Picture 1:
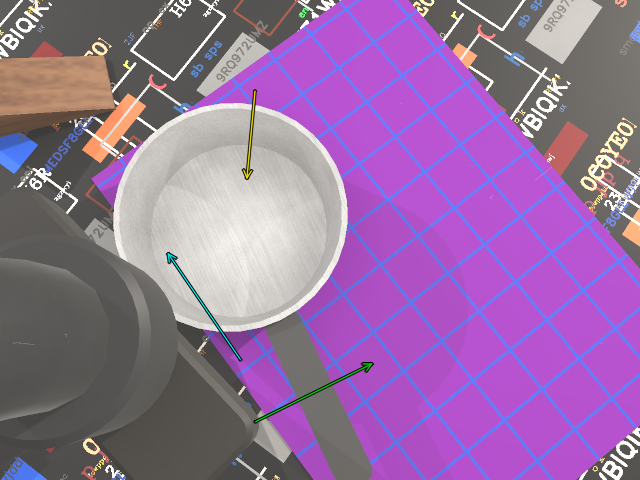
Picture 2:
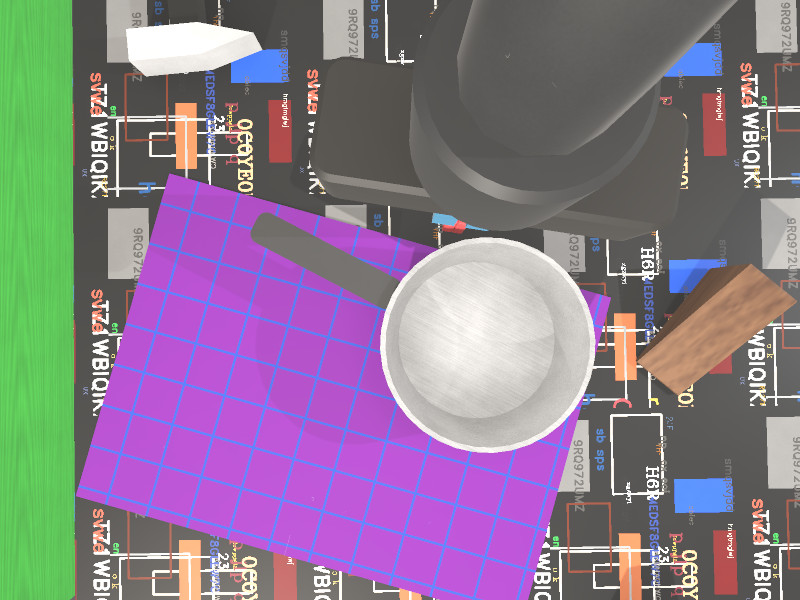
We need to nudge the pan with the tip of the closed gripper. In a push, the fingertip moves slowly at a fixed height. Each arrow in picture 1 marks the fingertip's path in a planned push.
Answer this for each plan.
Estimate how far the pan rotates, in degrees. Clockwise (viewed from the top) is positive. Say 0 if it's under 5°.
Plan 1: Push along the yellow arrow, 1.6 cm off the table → 0
